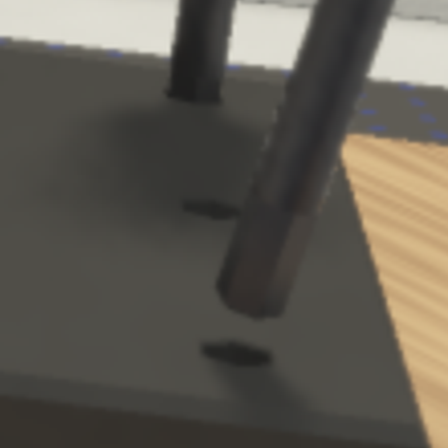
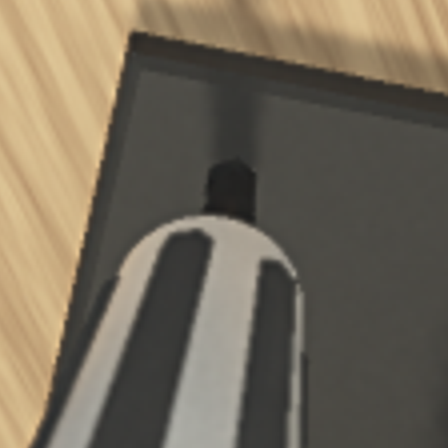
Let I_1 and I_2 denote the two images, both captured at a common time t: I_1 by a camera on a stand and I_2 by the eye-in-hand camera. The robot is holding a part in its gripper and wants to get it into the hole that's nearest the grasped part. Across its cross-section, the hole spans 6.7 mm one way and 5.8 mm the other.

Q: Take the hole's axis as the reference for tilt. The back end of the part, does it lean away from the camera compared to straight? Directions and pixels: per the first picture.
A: No
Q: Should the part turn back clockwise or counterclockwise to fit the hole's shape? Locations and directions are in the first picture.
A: clockwise
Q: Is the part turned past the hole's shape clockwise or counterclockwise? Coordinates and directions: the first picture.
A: counterclockwise
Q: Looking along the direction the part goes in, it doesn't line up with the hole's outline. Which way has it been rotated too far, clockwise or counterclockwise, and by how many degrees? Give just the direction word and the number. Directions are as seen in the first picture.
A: counterclockwise 14
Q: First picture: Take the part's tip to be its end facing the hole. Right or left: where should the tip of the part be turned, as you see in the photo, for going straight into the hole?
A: right
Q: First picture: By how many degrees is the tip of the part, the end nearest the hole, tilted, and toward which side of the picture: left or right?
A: 10° to the left
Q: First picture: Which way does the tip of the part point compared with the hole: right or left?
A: Left
